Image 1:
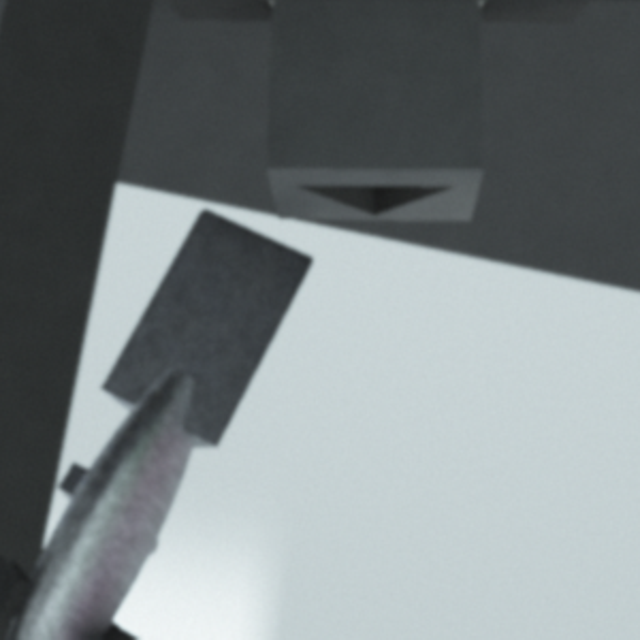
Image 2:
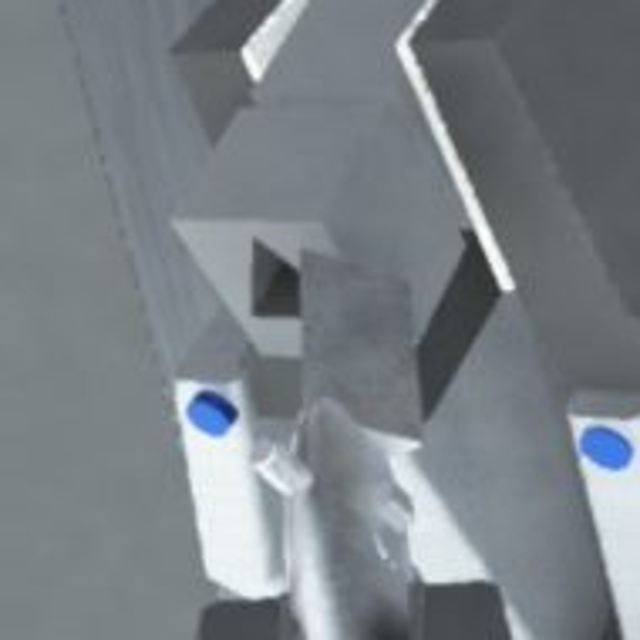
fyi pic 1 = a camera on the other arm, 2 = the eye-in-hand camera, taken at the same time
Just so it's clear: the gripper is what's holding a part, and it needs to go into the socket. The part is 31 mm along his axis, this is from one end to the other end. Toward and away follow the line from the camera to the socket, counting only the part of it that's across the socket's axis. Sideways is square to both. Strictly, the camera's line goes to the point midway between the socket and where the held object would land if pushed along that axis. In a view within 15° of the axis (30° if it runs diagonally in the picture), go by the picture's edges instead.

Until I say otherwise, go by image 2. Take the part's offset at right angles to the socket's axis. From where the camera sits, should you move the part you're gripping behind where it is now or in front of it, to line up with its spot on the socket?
Behind

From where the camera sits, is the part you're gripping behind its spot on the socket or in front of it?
In front

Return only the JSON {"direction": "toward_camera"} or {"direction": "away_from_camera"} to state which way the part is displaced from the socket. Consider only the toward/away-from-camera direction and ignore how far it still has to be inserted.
{"direction": "toward_camera"}

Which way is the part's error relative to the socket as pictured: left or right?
Right

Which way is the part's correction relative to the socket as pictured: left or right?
Left

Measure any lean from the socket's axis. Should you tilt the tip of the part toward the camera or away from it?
toward

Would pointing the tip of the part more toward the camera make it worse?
No

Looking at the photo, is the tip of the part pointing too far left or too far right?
It's pointing too far left.

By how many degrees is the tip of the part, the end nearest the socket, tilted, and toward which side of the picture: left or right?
23° to the left

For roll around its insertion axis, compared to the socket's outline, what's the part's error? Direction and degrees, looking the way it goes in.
Counterclockwise 5°

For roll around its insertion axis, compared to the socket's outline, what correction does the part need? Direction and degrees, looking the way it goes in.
Clockwise 5°
